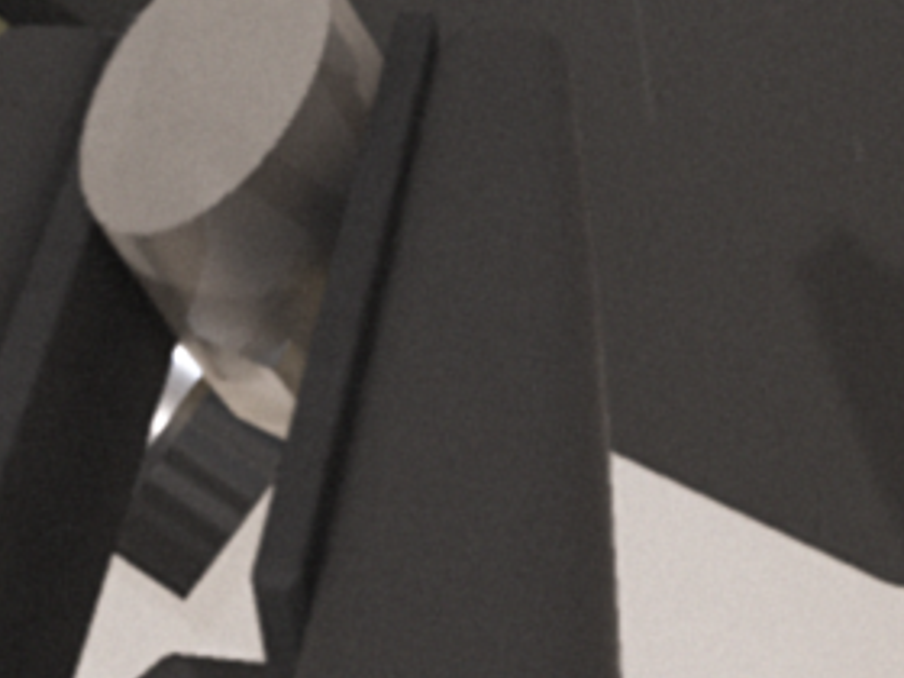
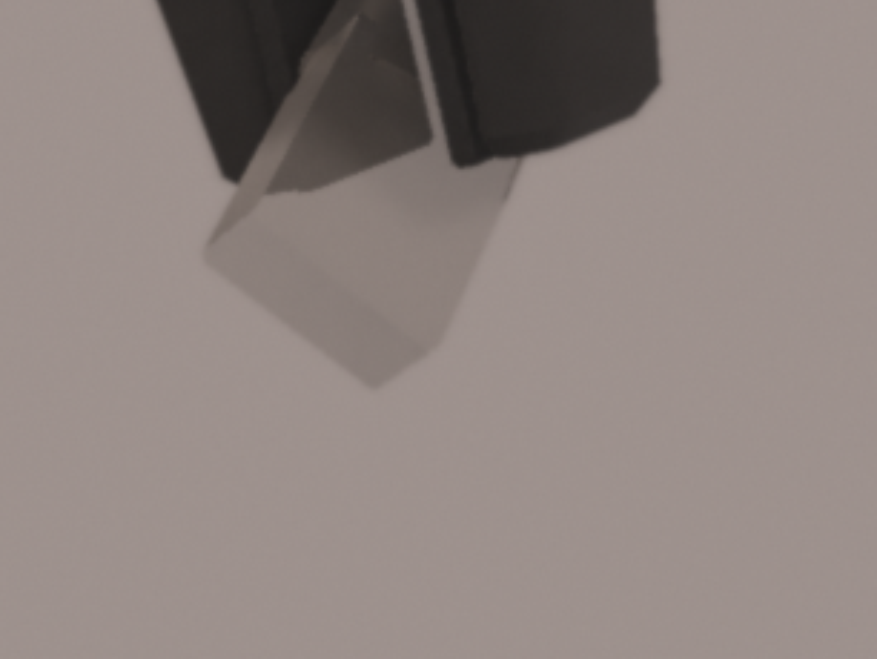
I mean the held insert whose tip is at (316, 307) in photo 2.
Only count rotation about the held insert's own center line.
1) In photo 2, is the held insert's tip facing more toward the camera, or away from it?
toward

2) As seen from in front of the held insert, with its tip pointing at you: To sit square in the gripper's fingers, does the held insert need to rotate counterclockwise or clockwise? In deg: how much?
clockwise, 25.3°

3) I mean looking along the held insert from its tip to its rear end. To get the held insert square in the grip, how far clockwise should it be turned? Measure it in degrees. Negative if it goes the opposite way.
25.3
